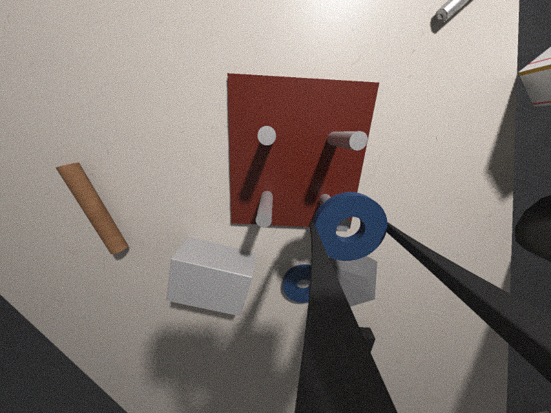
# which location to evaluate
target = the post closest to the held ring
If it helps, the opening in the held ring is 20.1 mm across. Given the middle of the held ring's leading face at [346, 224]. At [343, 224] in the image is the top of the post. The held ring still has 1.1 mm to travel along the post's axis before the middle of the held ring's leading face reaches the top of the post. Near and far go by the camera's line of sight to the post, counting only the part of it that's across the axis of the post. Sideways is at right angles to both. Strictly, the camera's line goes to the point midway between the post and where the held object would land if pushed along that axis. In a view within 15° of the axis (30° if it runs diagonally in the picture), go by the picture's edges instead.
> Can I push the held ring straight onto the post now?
Yes. It's lined up and straight, so push it straight on.

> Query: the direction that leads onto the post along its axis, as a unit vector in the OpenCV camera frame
[0.00, -0.34, 0.94]

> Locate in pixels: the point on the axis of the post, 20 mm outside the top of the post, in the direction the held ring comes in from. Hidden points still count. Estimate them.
[352, 237]

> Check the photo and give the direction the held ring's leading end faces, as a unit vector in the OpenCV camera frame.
[0.00, -0.34, 0.94]

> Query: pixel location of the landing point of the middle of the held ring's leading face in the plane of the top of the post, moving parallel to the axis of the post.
[345, 224]
